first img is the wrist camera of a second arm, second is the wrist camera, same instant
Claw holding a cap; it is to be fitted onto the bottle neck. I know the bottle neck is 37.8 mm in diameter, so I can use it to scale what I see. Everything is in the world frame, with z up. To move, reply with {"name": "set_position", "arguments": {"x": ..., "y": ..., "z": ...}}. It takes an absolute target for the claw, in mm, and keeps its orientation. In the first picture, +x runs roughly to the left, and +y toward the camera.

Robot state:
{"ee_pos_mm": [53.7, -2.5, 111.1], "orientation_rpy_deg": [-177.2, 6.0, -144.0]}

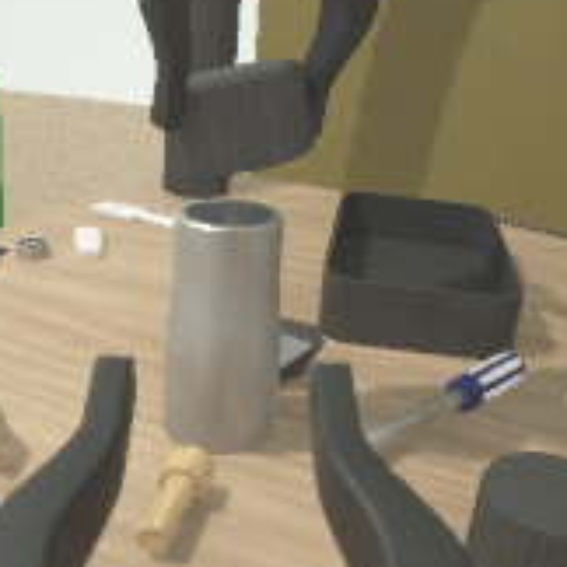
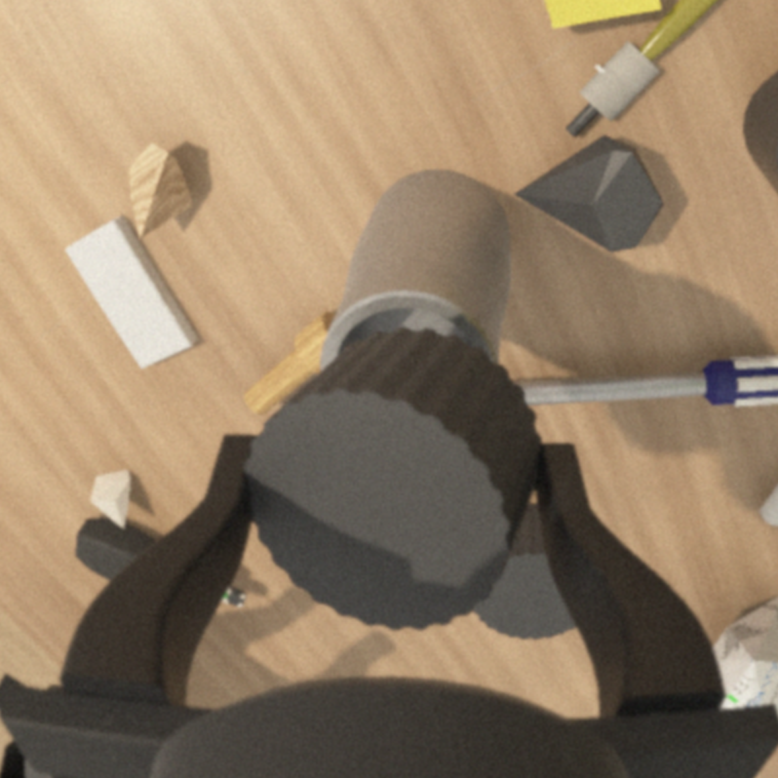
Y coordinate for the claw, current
-2.5
